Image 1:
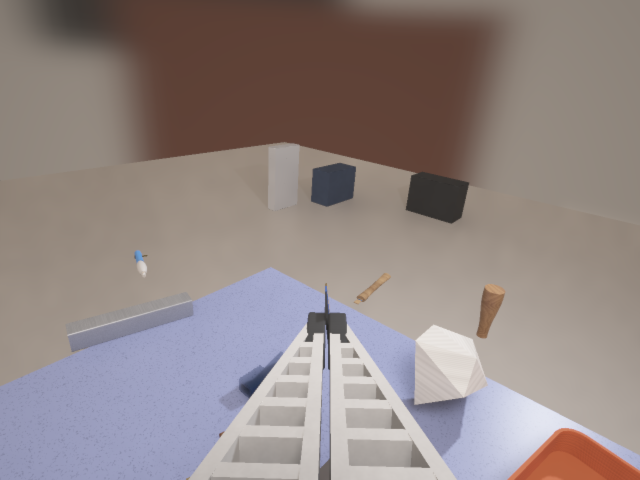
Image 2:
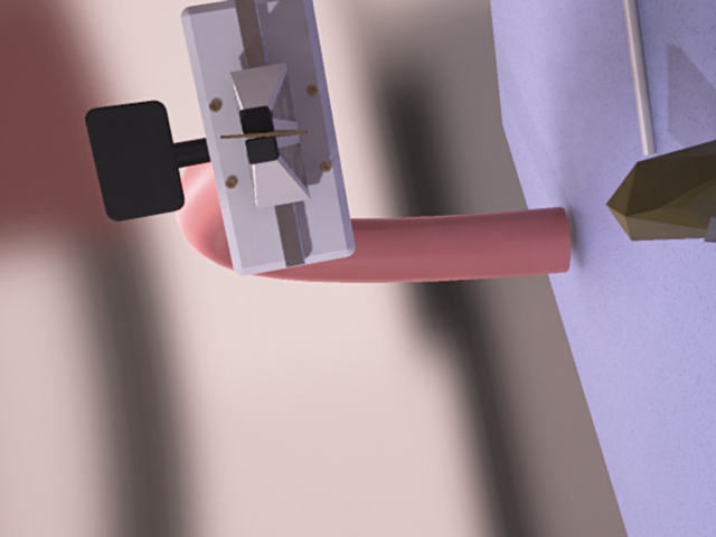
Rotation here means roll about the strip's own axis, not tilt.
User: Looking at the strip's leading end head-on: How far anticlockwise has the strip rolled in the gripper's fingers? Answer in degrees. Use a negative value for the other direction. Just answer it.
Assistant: -6

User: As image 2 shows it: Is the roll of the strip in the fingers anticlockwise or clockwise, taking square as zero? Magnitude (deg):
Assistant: clockwise, 6 deg

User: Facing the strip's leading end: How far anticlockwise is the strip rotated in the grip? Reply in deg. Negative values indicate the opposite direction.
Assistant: -6
